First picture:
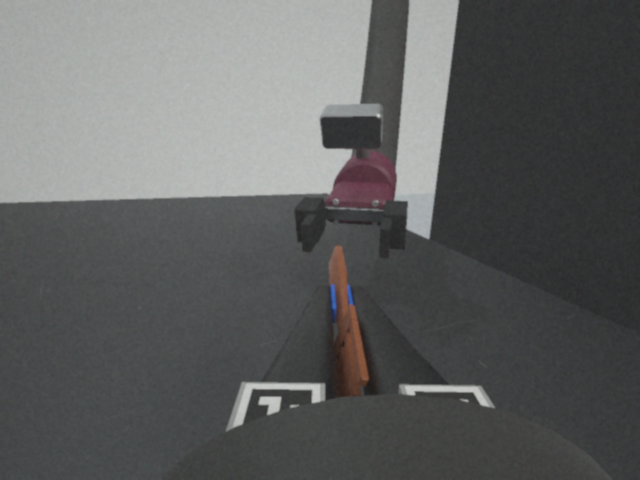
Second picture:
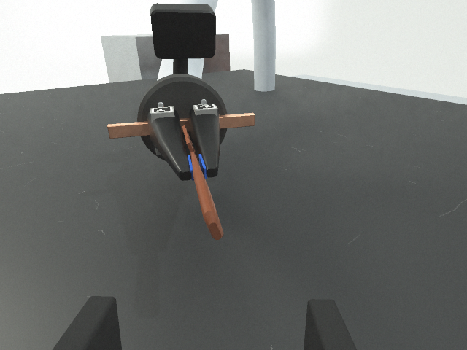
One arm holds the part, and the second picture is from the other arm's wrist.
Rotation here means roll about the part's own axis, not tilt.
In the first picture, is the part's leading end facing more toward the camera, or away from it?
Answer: Away
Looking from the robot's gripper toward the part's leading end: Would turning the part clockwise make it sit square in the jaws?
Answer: No
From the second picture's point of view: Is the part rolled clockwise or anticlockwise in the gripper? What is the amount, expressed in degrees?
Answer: 17° anticlockwise
